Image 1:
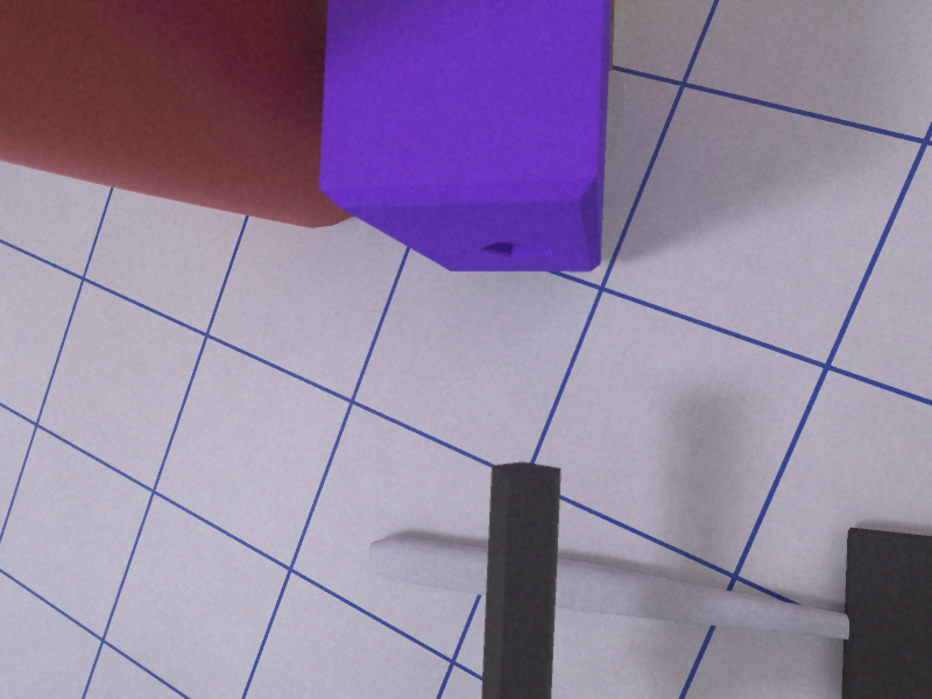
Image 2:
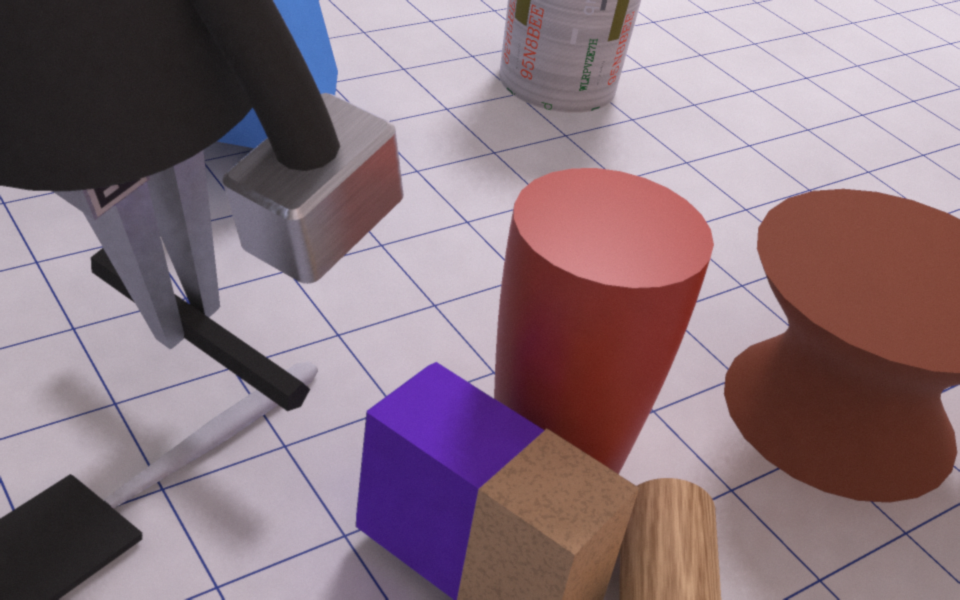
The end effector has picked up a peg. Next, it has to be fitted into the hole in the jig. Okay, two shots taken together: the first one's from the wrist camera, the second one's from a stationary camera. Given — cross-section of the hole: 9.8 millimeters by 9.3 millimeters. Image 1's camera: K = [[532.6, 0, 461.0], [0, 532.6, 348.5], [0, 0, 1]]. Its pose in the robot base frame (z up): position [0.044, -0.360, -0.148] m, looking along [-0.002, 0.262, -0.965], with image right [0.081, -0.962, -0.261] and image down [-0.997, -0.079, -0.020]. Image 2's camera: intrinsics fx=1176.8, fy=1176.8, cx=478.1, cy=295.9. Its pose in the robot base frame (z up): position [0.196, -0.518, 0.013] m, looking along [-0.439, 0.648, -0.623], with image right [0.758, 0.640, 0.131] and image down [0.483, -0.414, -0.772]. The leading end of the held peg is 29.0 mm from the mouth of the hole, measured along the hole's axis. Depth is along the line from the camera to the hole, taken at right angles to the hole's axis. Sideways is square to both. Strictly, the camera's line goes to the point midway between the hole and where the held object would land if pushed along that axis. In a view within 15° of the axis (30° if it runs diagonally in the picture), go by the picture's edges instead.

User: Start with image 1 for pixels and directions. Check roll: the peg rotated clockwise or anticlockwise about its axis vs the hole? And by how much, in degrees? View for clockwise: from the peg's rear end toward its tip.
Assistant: 2 degrees anticlockwise

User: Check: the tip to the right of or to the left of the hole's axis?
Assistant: Right

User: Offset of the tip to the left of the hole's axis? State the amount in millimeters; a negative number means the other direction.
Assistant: -3

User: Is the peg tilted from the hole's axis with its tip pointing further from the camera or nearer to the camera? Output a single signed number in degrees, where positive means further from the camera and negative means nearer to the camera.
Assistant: 0

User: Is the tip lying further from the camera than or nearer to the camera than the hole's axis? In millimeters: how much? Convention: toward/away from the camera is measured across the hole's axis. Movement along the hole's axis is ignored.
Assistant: 3 mm nearer

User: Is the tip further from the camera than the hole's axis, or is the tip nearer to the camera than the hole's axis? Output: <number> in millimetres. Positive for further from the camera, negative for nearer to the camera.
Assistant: -3
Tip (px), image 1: [528, 469]
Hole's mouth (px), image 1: [516, 250]
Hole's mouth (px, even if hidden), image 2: [383, 453]
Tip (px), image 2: [298, 397]
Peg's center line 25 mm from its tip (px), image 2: [235, 353]
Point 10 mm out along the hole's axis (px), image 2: [356, 433]
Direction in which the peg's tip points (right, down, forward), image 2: [0.78, 0.47, -0.41]
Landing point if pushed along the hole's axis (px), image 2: [376, 452]
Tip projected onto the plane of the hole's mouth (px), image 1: [537, 245]

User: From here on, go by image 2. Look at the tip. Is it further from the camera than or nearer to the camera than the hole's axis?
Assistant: Nearer

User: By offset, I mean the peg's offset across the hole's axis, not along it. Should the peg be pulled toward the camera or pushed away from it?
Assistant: pushed
